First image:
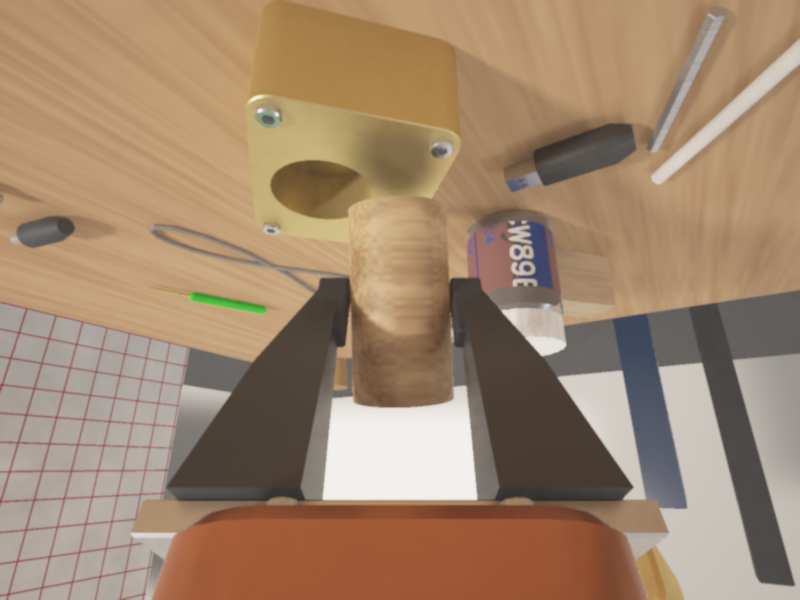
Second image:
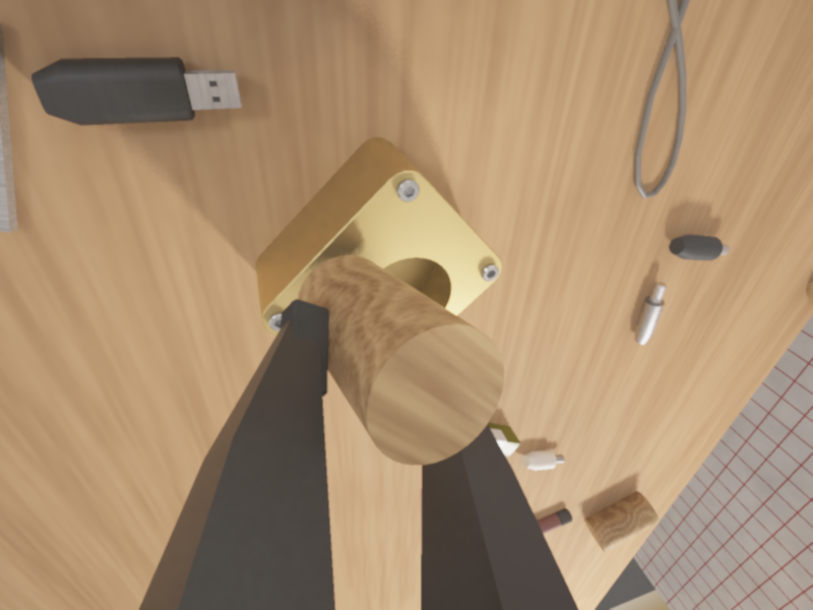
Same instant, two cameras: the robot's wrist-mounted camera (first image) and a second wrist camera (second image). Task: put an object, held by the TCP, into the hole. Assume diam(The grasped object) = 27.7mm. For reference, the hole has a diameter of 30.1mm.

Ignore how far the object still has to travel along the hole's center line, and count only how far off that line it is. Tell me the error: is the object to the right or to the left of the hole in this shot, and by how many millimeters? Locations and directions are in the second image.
To the left, 17.1 millimeters
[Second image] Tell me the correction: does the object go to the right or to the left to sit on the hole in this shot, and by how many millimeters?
To the right, 17.1 millimeters
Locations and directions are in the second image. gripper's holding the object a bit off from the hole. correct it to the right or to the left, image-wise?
to the right
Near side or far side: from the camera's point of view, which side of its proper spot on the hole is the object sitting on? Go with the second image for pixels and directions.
Near side
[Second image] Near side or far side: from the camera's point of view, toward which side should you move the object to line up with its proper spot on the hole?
Far side
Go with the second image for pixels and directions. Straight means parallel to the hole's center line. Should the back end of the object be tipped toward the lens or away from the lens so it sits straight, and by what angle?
Away from the lens, 12°
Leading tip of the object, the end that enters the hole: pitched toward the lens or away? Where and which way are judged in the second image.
Away
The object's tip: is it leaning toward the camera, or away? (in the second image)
away
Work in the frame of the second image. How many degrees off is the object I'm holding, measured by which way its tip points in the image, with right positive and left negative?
-12°
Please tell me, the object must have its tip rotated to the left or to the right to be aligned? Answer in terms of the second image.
To the right.
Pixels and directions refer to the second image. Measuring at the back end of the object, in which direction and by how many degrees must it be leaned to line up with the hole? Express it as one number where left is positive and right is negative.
+12°
